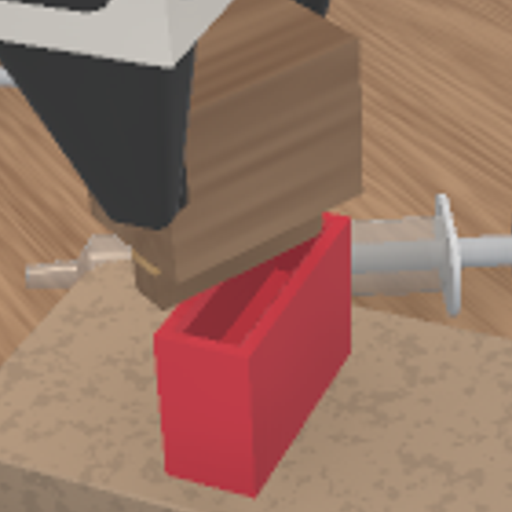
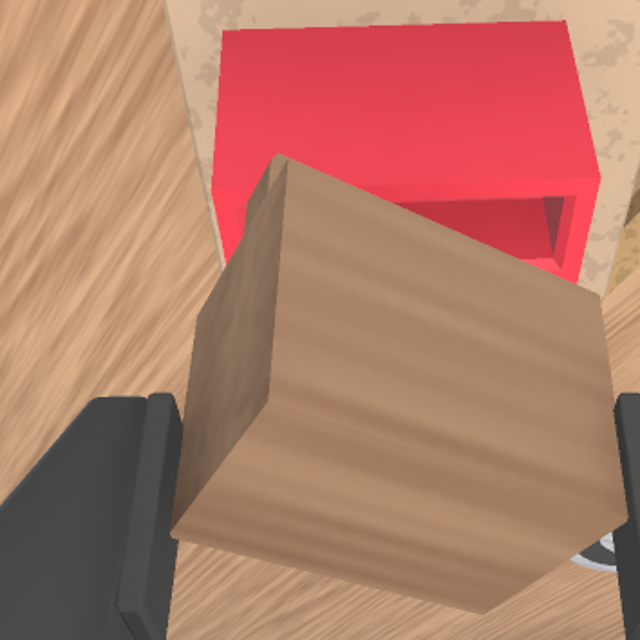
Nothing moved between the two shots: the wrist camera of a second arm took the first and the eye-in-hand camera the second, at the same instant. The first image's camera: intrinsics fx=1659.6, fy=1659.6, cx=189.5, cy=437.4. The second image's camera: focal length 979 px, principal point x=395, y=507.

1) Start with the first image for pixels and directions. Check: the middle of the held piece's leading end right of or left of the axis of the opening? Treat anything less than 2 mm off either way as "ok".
Left
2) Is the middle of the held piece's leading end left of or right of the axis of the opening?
Left
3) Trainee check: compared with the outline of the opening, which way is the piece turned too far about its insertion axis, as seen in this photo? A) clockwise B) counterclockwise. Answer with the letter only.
A
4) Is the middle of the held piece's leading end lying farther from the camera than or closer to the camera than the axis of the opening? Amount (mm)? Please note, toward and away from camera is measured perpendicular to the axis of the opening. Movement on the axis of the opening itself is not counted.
0.4 mm farther
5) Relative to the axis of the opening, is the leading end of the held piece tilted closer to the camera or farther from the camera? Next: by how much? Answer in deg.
2° farther
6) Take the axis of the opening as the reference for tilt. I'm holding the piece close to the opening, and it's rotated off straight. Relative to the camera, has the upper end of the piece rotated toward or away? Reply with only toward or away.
toward
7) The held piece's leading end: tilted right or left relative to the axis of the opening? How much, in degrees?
1° right
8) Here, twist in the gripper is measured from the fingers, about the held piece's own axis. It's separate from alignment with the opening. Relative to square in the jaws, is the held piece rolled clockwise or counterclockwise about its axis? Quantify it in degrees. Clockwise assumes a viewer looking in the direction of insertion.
30° clockwise
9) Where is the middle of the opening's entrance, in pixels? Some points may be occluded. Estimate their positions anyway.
x=256, y=274
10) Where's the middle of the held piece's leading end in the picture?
x=231, y=264
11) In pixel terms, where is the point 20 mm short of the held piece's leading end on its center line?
x=222, y=150
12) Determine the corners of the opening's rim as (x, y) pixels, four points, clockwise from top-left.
x=273, y=213, x=325, y=223, x=237, y=341, x=181, y=328
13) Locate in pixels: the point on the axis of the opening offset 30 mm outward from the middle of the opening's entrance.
x=248, y=95
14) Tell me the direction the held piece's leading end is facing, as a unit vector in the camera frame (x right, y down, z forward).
[0.08, 0.74, 0.66]
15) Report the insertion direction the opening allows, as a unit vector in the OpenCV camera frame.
[0.06, 0.77, 0.63]
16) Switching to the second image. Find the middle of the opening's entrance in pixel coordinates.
x=406, y=240
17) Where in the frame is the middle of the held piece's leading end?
x=395, y=228
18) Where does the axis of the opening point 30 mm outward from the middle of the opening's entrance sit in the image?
x=422, y=473
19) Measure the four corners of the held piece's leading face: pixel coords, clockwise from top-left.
x=278, y=152, x=524, y=261, x=494, y=293, x=256, y=193
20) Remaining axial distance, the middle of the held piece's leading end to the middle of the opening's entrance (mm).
1.8 mm
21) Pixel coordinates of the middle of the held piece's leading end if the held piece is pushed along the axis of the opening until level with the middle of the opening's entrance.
x=394, y=216
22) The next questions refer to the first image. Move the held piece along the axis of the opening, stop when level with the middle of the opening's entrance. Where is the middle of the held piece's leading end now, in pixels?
x=232, y=273
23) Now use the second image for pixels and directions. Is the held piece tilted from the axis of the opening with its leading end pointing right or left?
Right
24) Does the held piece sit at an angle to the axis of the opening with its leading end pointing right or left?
Right
